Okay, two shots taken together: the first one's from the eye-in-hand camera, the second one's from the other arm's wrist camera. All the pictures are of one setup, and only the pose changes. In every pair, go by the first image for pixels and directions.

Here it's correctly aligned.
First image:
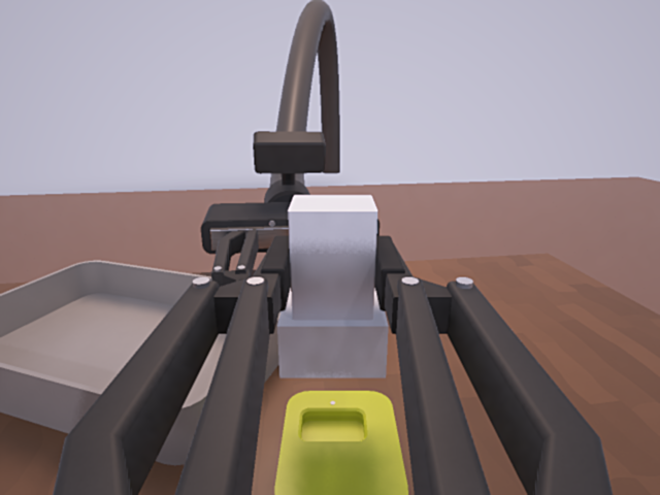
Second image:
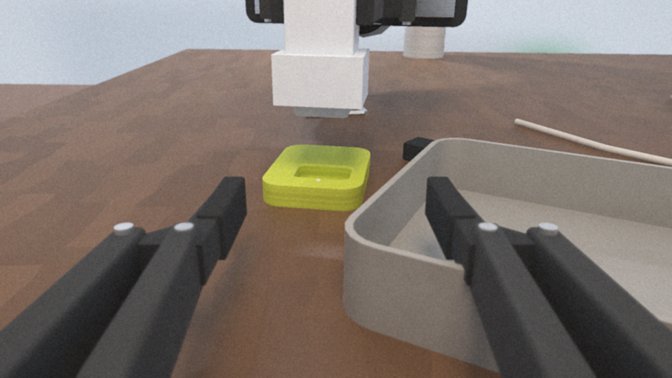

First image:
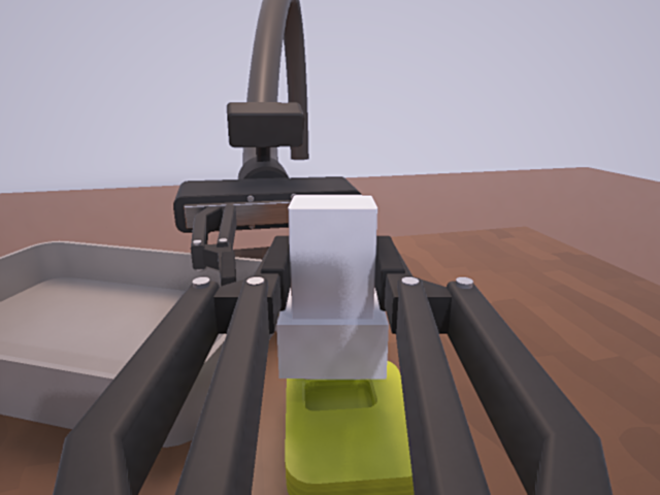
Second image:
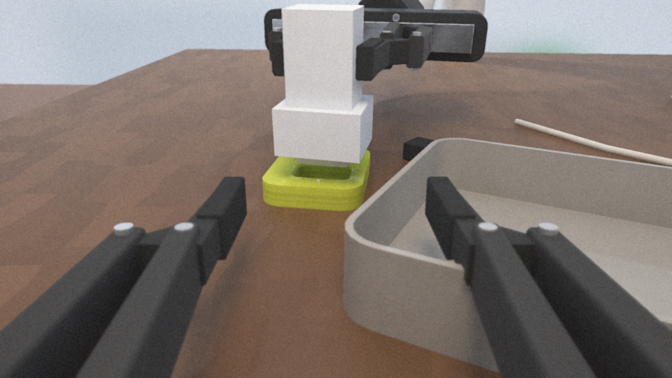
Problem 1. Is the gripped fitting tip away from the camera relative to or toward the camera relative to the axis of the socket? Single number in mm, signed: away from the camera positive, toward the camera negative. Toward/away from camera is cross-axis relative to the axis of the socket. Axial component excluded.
5
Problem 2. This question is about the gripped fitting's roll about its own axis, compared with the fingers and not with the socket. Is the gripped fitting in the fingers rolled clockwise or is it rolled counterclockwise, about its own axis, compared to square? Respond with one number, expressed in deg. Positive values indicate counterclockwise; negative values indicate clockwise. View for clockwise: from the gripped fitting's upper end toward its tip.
0.0
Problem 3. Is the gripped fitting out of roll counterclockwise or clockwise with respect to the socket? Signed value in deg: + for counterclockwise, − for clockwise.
-5.1
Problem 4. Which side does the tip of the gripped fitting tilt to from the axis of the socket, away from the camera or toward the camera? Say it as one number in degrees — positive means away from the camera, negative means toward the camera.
-3.0
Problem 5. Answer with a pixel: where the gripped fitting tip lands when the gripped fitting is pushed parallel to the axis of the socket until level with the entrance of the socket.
[332, 384]
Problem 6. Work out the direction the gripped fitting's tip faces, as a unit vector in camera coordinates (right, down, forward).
[0.00, 0.96, 0.29]

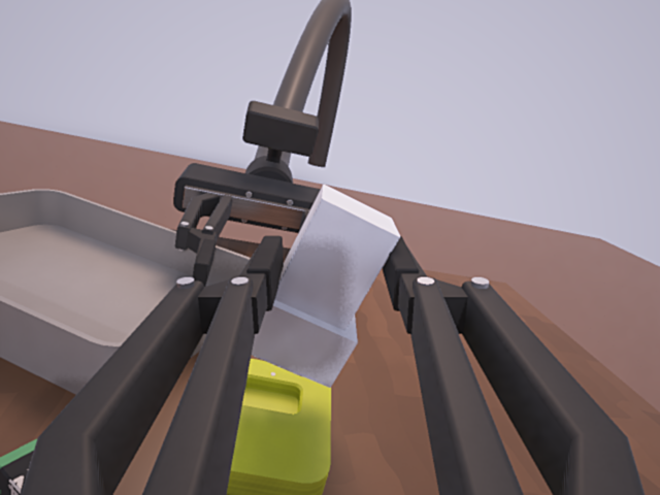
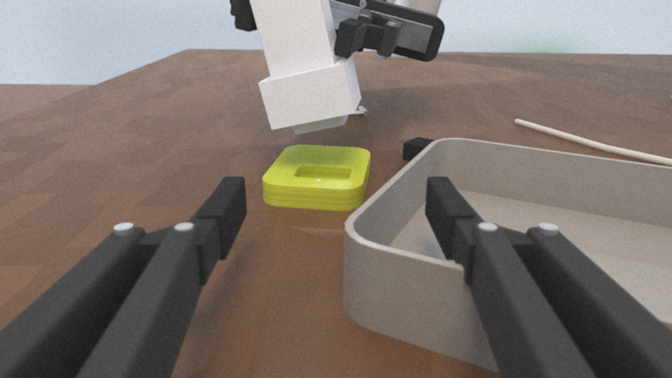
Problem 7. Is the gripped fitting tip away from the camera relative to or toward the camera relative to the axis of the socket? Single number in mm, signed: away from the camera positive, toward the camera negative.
-4
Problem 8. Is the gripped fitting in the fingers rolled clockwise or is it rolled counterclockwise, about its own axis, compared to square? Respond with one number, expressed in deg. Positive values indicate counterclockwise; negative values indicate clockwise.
0.0
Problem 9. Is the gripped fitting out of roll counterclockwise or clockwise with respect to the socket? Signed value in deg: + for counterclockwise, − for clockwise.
0.0
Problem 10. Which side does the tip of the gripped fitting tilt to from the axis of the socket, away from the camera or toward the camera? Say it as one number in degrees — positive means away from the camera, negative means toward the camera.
0.0
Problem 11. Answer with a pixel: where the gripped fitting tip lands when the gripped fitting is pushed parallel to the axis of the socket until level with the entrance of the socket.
[270, 398]
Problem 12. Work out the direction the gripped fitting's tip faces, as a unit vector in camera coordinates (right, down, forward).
[-0.45, 0.84, 0.30]

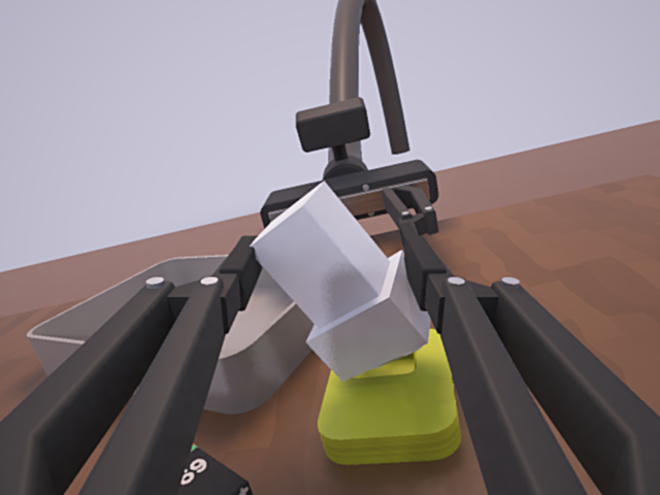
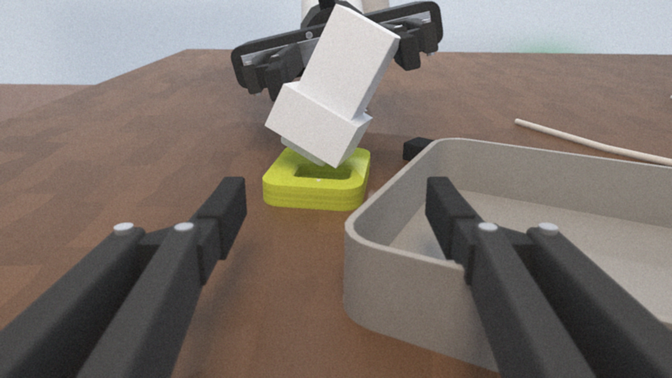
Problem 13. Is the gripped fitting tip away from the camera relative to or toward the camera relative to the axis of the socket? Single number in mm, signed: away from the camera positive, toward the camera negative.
-5
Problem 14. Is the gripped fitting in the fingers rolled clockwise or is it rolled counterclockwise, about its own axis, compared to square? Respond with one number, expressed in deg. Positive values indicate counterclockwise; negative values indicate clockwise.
-20.0
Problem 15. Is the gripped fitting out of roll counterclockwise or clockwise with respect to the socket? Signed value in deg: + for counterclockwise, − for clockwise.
-9.2
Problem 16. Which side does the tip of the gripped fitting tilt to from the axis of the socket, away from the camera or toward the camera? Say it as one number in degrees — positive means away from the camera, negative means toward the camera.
-2.5
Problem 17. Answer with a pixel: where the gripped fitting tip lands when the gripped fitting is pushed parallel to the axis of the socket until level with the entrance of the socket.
[403, 364]
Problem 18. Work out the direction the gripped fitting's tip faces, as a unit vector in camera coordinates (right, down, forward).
[0.63, 0.75, 0.20]

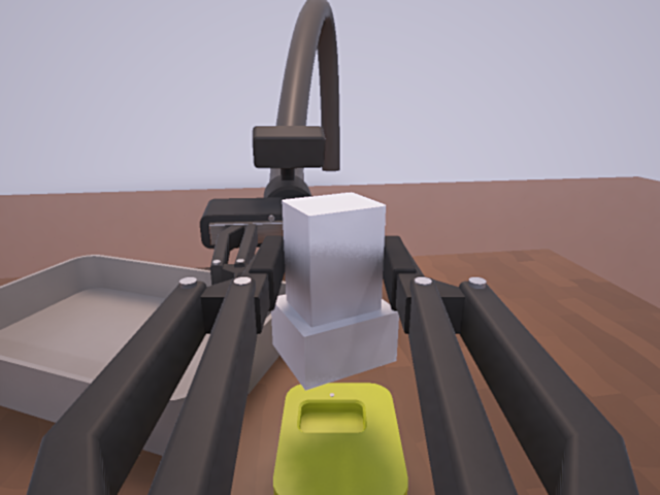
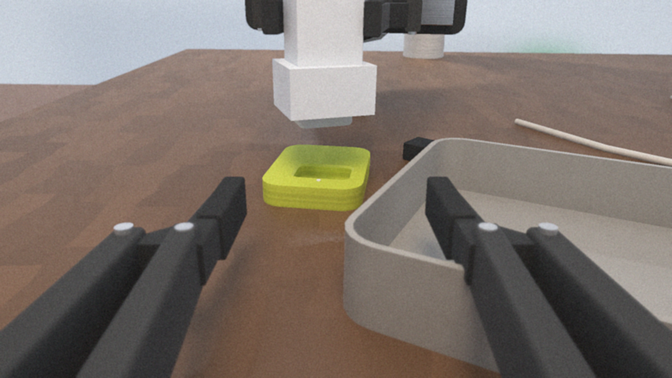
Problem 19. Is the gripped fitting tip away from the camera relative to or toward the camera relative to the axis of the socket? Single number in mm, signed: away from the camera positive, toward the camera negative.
0
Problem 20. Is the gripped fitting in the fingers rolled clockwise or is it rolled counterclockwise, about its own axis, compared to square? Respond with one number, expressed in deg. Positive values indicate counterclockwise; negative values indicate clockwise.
27.4
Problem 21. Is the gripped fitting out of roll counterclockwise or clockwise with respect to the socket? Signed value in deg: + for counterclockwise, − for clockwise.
27.4
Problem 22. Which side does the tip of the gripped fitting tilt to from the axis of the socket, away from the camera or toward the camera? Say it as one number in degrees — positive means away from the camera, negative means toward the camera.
0.0
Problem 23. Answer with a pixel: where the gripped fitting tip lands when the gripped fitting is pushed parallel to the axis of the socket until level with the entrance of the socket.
[332, 414]
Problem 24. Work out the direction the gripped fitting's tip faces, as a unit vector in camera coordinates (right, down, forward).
[0.00, 0.94, 0.33]

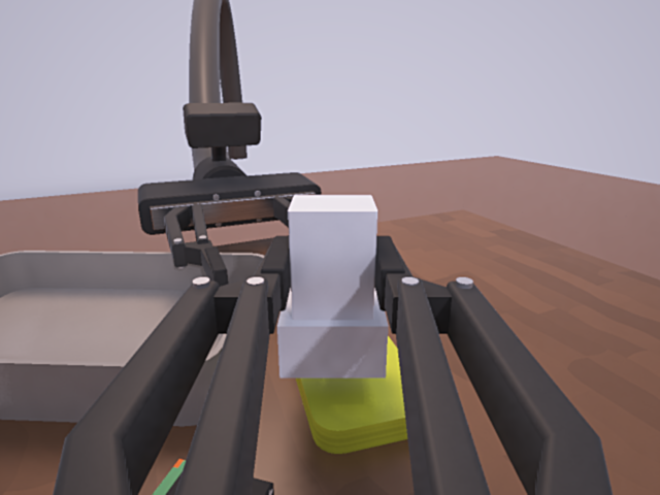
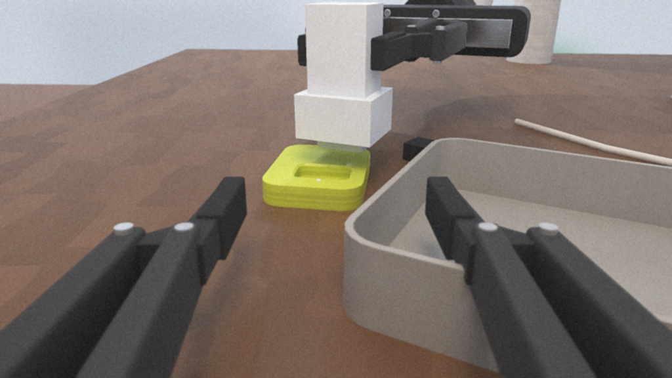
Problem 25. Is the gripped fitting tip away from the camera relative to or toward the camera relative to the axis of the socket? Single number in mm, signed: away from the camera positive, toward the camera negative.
-18
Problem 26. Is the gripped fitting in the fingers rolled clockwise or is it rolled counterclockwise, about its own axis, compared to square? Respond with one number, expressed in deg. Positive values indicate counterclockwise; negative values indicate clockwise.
0.0
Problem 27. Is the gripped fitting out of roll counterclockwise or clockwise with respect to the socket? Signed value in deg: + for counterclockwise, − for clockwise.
-15.2
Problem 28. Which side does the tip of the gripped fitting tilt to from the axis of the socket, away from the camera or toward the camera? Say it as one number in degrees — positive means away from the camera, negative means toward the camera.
-1.0
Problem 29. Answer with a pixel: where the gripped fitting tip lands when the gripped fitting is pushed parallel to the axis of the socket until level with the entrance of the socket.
[333, 384]
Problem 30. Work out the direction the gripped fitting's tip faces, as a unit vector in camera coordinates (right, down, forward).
[0.00, 0.94, 0.33]
